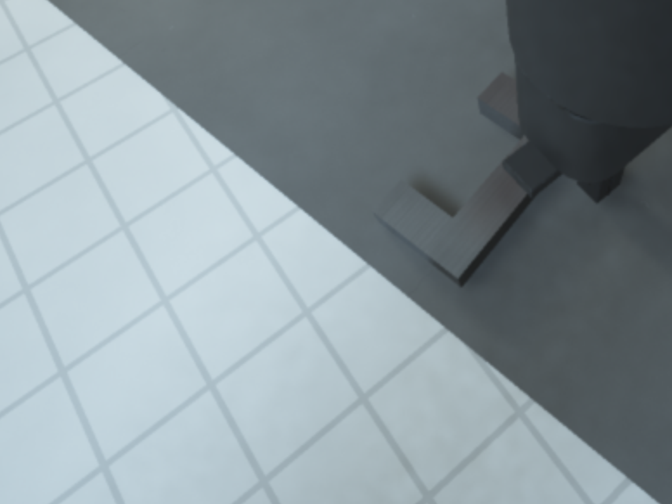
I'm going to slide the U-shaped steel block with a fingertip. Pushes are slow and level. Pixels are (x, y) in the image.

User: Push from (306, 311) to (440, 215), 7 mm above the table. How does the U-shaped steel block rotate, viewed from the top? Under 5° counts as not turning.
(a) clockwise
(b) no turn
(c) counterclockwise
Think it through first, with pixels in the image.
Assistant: In the image, it goes mostly right.
The center of mass is at (492, 179).
The push's line passes through the center of mass.
Pushing right, through the center of mass, slides it with almost no turn.
Answer: b
